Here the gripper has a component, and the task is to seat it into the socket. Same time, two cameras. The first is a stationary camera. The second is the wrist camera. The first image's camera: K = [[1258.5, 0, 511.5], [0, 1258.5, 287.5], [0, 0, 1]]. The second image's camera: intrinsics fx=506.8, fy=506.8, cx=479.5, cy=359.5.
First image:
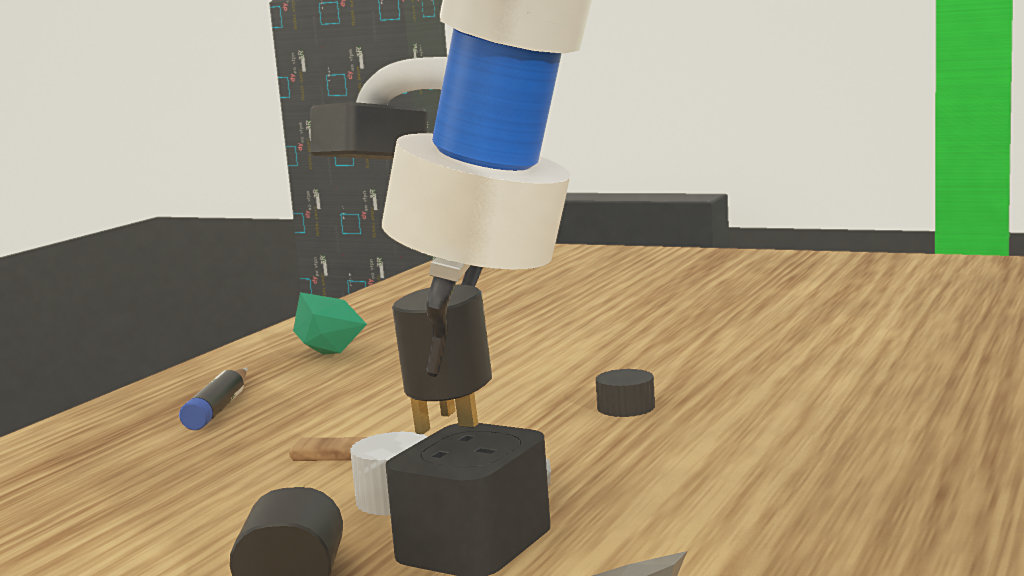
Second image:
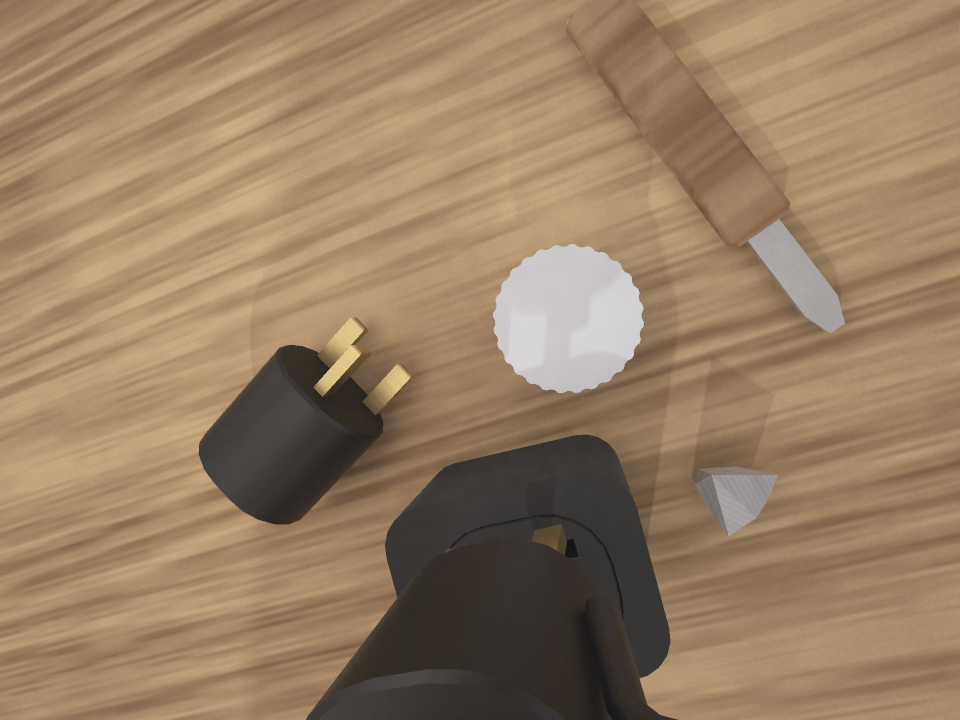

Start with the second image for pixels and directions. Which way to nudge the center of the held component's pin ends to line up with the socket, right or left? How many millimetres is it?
Right, 3 mm
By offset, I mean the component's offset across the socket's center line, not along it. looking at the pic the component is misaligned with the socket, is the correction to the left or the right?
to the right
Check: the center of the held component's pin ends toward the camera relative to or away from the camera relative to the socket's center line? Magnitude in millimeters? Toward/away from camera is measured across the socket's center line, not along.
Toward, 7 mm
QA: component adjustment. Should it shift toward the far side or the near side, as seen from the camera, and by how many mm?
Far side, 7 mm
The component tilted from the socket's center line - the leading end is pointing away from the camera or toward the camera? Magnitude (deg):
Away, 0.2°
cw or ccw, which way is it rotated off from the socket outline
ccw
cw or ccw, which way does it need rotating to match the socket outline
cw
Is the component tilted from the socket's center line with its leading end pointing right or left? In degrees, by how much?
Right, 2.9°
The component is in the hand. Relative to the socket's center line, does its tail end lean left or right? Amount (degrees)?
Left, 2.9°
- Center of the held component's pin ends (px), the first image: (454, 424)
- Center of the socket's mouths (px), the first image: (471, 448)
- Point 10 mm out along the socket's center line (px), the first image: (469, 427)
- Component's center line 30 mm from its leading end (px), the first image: (445, 360)
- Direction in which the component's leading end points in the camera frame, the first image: [0.11, 0.96, 0.25]
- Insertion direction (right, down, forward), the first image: [0.07, 0.97, 0.22]
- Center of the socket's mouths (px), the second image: (529, 595)
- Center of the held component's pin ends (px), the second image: (517, 584)
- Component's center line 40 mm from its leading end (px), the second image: (477, 709)
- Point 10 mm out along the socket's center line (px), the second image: (525, 617)
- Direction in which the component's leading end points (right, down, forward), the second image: [0.22, -0.05, 0.97]
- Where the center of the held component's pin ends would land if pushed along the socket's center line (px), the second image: (521, 564)
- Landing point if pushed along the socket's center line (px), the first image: (455, 446)
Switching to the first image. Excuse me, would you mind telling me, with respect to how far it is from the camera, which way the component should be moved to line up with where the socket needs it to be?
Nearer the camera
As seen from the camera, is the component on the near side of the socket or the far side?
far
